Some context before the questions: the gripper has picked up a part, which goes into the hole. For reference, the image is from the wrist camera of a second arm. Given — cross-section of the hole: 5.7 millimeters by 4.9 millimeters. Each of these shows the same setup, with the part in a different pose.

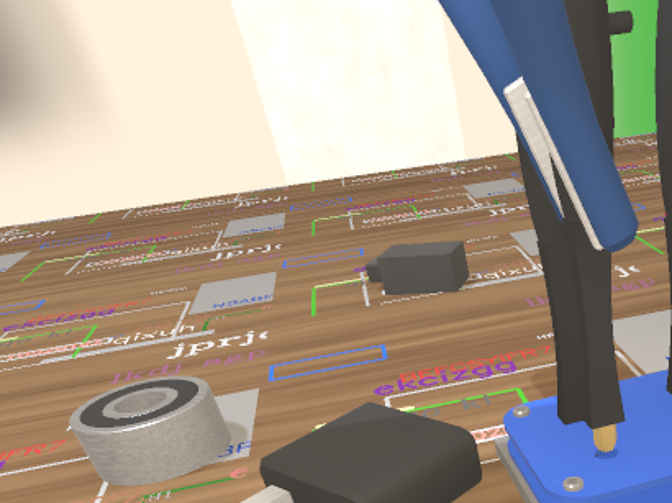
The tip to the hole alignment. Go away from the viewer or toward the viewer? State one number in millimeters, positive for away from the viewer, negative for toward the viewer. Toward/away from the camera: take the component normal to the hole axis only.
0.0
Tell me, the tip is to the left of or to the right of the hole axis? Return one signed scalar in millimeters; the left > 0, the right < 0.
0.0
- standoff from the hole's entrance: 1.3 mm

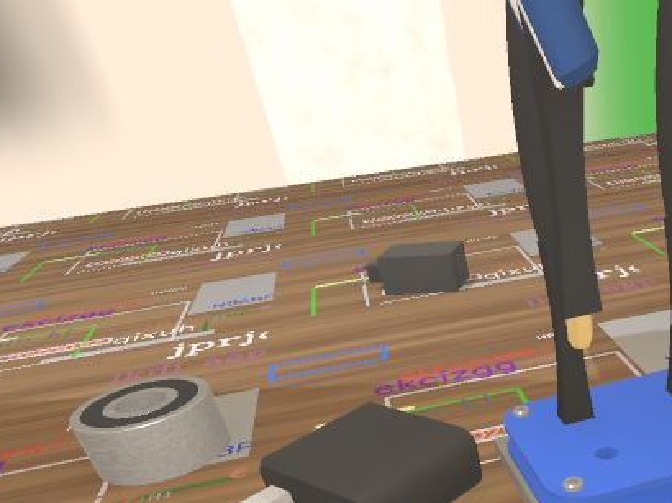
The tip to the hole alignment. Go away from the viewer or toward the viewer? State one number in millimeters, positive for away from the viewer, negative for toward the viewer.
1.3
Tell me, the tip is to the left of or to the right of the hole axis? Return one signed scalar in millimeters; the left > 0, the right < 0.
3.3
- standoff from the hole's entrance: 25.0 mm

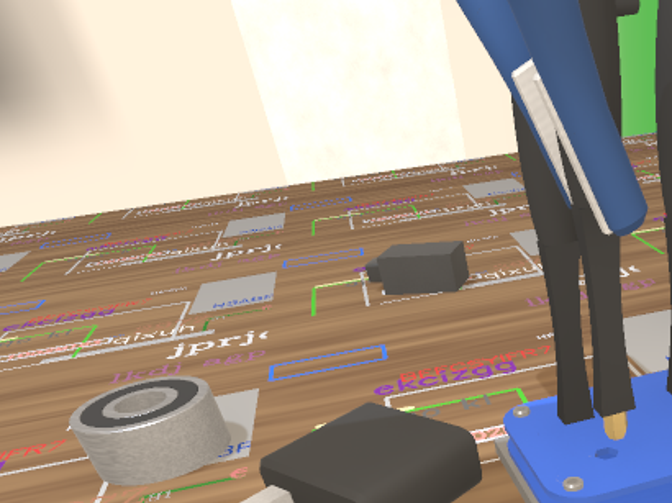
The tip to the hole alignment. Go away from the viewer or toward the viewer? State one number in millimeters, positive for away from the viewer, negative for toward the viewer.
-1.1
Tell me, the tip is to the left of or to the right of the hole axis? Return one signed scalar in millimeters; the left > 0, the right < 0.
-2.5
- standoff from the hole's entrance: 3.3 mm

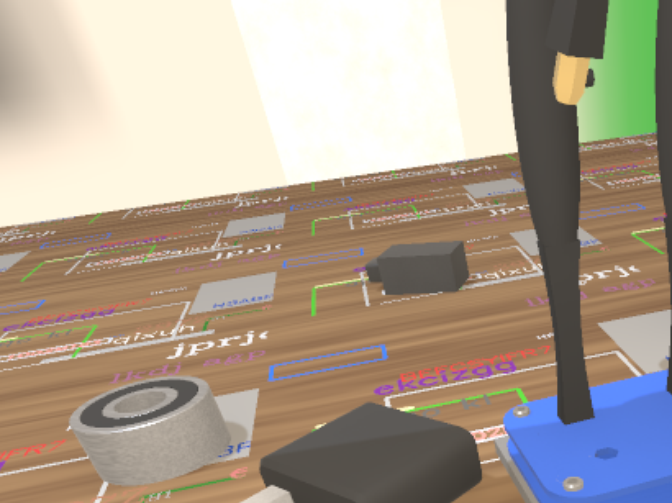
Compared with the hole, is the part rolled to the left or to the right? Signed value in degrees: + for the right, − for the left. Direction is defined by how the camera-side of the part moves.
23.1
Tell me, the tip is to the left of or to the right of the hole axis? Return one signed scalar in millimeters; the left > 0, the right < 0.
2.3
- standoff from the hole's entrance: 65.0 mm

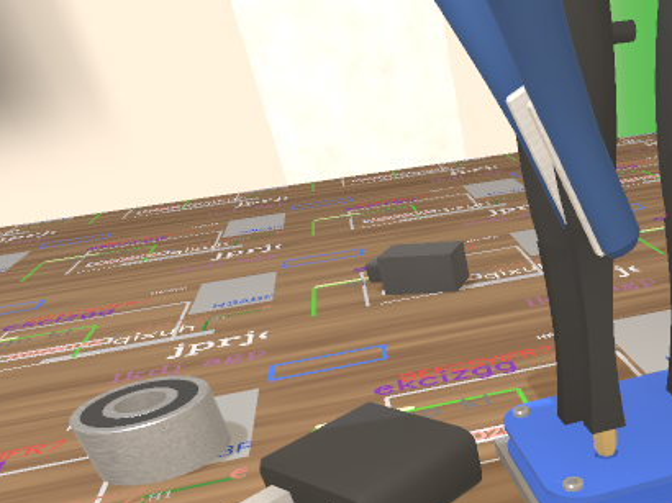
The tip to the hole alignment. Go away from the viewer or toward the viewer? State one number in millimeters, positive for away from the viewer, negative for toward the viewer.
0.0
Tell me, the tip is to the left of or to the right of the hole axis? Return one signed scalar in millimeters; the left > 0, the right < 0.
0.0
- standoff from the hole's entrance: 0.2 mm
